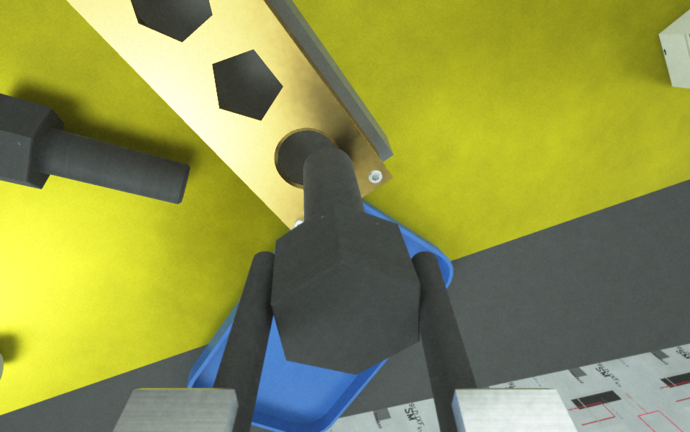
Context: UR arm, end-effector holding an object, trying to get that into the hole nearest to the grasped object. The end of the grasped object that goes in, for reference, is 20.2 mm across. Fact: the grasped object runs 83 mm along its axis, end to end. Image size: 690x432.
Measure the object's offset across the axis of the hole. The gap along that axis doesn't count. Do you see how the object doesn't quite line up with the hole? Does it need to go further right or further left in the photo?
It needs to go further left.
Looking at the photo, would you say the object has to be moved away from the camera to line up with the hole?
No
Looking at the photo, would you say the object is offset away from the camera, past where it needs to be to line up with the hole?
Yes
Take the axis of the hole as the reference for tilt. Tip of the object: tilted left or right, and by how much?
Left by 3°
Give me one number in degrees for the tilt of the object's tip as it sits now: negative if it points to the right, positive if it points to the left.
+3°
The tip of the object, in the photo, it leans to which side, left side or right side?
left
